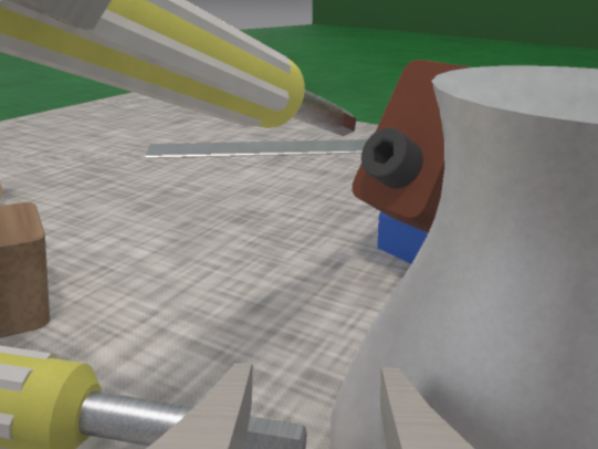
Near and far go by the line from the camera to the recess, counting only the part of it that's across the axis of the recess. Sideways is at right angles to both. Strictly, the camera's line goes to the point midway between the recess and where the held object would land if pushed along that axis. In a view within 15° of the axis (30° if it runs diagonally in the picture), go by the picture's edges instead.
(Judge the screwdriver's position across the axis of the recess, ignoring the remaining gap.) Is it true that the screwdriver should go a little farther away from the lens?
No
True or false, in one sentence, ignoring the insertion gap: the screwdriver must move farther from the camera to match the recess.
False, it must not move farther from the camera.
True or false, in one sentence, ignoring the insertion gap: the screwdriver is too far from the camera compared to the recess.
True, it is too far from the camera.
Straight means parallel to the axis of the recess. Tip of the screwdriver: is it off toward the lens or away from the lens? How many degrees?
Away from the lens, 22°
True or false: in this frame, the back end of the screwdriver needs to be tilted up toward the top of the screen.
True
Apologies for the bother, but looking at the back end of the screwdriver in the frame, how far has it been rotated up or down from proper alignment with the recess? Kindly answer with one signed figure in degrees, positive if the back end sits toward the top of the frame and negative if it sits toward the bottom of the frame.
-5°
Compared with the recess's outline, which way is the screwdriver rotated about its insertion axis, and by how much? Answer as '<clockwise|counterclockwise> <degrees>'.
clockwise 19
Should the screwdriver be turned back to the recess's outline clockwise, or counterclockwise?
counterclockwise
